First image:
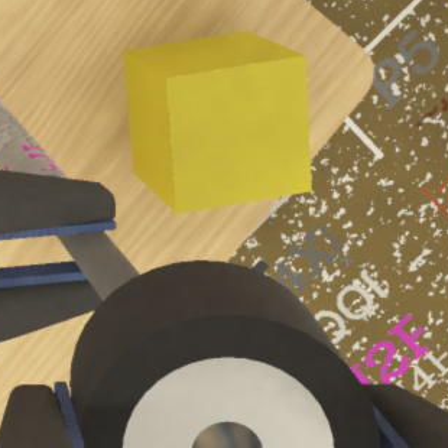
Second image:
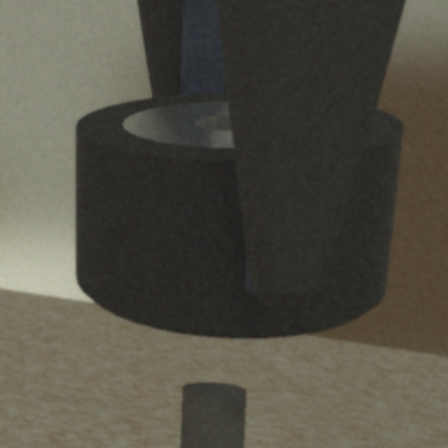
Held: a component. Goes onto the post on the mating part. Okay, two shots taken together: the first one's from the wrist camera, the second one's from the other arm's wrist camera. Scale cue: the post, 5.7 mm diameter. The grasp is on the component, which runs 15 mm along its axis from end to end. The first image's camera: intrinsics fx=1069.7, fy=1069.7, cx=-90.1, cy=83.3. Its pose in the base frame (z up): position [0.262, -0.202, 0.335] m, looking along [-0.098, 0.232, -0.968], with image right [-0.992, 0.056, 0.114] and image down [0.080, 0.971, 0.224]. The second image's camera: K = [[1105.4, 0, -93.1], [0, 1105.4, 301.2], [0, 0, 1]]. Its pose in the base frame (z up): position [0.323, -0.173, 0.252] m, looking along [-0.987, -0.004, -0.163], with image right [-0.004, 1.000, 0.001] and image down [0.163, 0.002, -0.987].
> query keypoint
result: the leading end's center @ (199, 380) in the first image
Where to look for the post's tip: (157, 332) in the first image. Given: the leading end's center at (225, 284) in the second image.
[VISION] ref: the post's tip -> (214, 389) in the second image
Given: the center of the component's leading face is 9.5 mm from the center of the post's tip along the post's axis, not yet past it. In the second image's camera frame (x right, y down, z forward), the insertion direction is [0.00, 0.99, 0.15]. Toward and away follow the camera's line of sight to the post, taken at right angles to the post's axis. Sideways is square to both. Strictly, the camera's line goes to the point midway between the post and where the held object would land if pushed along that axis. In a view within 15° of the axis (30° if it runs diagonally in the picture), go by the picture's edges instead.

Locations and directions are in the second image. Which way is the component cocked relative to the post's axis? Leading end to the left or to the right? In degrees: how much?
0°
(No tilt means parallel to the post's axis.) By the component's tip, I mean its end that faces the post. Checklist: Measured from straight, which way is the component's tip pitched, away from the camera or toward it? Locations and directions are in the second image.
The tip is pitched 13° away from the camera.
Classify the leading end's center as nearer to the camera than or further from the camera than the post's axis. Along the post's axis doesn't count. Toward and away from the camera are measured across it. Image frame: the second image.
further
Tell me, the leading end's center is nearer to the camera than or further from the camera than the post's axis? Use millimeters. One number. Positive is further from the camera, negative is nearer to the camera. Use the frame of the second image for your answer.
1
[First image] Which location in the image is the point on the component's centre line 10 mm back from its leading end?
(217, 427)
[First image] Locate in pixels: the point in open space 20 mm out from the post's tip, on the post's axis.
(231, 427)
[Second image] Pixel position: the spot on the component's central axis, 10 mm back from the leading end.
(230, 177)
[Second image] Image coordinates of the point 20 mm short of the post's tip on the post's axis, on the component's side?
(223, 168)
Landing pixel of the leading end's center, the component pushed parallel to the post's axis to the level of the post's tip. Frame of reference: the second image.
(220, 386)
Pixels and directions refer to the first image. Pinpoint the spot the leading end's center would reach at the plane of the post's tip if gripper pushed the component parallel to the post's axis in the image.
(166, 339)
